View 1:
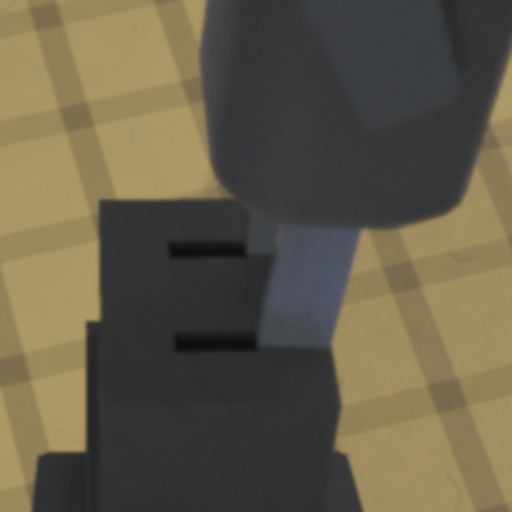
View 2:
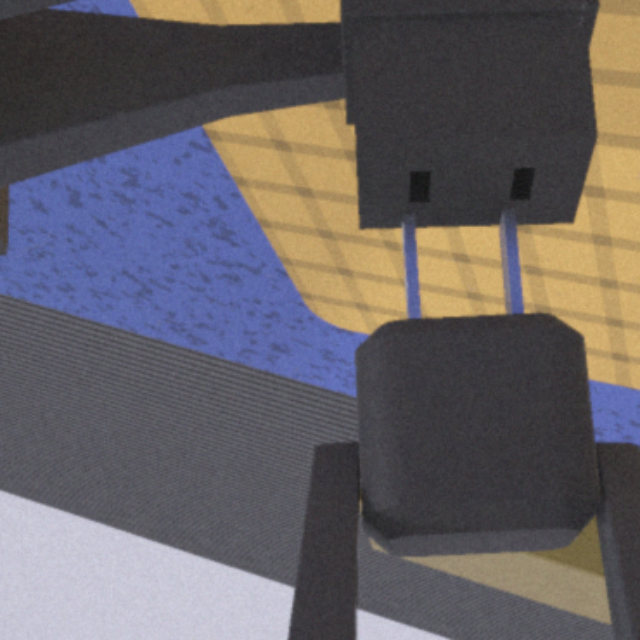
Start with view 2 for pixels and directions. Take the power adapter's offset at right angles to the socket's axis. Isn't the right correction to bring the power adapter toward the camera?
Yes

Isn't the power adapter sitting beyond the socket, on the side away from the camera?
Yes

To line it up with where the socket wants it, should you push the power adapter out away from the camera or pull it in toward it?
Pull in

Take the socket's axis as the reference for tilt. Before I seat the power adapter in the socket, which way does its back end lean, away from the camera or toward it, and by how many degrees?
Away from the camera, by 4 degrees.

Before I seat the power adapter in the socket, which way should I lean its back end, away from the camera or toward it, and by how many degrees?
Toward the camera, by 4 degrees.

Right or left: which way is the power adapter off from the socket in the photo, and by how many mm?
Left, 2.0 mm

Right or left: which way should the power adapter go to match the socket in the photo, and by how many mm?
Right, 2.0 mm
